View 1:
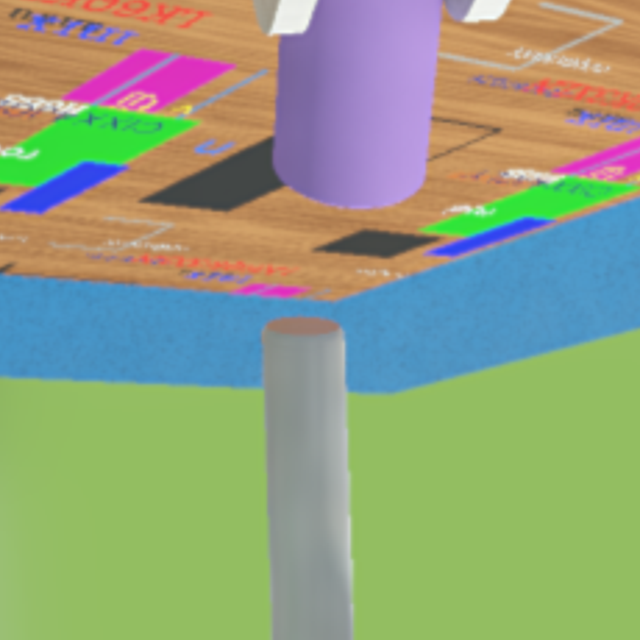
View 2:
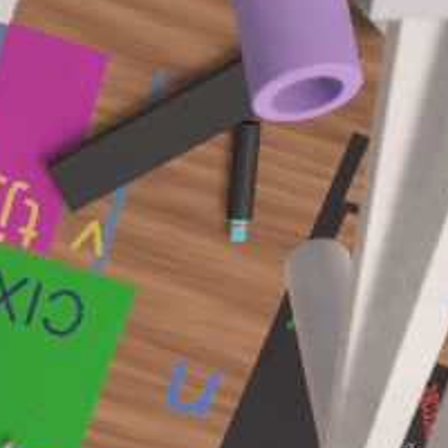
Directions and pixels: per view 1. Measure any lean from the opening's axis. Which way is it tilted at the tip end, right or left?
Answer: left
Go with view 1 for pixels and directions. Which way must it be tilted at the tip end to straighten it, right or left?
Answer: right
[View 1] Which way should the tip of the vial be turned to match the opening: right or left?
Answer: Right
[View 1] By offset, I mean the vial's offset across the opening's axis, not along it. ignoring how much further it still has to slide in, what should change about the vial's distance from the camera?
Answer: make it closer
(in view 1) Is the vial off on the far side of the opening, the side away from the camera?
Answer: Yes
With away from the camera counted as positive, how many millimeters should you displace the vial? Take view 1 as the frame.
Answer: -3 mm
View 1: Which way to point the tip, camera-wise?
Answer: Toward the camera.
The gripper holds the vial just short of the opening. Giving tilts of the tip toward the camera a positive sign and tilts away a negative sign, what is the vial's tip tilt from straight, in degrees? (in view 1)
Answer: -23°
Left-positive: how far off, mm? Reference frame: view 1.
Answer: 4 mm
